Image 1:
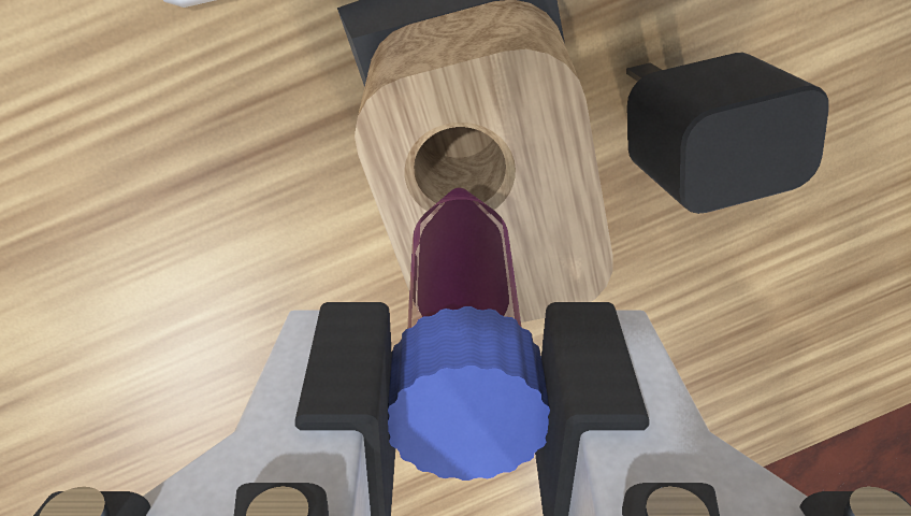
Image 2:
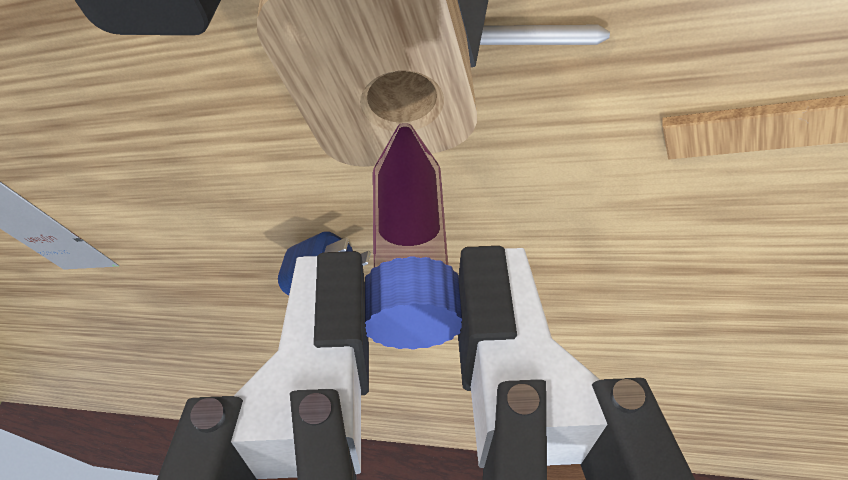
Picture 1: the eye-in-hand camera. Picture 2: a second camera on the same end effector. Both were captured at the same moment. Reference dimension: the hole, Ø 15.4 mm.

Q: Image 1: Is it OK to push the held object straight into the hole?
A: Yes. It's lined up and straight, so guide it straight in.

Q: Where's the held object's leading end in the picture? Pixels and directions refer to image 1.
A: (459, 197)

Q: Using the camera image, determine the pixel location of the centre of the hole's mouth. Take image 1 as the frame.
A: (459, 173)

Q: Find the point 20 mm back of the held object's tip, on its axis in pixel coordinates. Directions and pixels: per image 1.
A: (462, 272)

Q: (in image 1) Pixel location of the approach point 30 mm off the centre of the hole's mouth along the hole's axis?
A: (463, 282)

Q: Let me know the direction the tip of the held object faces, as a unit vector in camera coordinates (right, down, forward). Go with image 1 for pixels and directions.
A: [-0.01, -0.56, 0.83]

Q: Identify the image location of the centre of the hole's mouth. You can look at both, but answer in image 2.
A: (402, 102)

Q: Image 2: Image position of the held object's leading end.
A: (404, 128)

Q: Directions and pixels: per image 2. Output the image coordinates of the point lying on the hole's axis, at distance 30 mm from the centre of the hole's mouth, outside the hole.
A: (407, 212)

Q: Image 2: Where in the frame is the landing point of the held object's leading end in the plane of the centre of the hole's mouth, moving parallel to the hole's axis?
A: (403, 102)

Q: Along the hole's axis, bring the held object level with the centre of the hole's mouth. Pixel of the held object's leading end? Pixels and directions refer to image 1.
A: (458, 173)

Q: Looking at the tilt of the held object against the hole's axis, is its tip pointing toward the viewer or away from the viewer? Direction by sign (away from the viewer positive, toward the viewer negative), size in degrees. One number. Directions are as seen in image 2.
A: 0
